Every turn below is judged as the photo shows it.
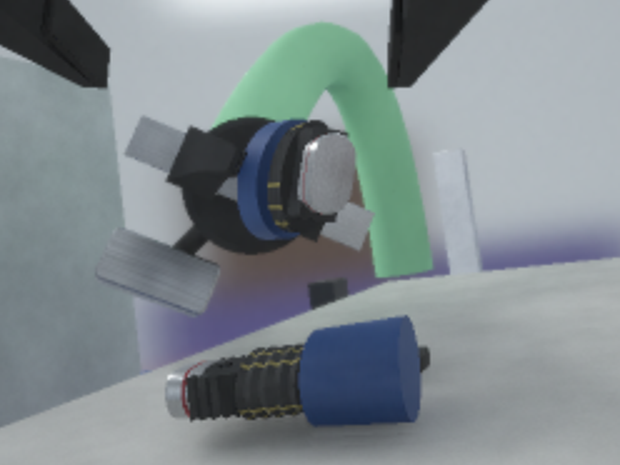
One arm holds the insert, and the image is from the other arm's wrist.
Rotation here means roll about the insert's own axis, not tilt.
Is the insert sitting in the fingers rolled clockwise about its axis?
No
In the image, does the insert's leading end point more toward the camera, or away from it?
Toward
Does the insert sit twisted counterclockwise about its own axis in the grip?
Yes
